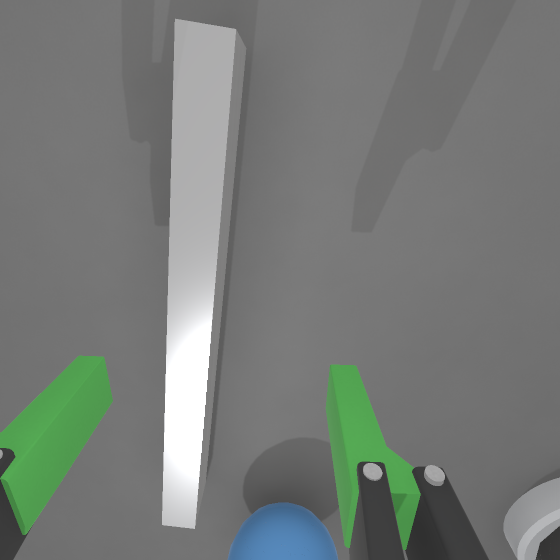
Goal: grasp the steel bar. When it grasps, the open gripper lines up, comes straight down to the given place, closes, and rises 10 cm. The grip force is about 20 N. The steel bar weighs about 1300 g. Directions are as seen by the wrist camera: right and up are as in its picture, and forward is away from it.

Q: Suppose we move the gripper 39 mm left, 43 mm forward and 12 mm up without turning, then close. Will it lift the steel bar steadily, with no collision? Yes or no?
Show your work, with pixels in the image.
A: Open fingertips: (72, 331) and (238, 337)
Their height above the table: 19 mm
Way in: clear.
The fingers overlap it by 12 mm from their tips.
Width at the pads: 22 mm
Once gripped, the pads press on it about 5° from head-on.
Weight: about 1300 g
Center of mass: (195, 333), 1 mm horizontally from the middle of where it's gripped
The pads can hold that.
Answer: Yes
